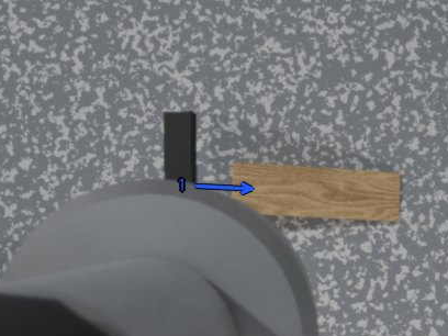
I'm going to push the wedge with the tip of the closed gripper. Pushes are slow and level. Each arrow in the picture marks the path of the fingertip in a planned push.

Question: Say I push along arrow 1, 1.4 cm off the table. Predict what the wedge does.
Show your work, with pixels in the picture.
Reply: The push goes from (196, 186) to (251, 188).
In the picture, it goes mostly right.
The center of mass is at (296, 191).
The push's line passes through the center of mass.
Pushing right, through the center of mass, slides it with almost no turn.
Answer: It slides along with almost no turn.
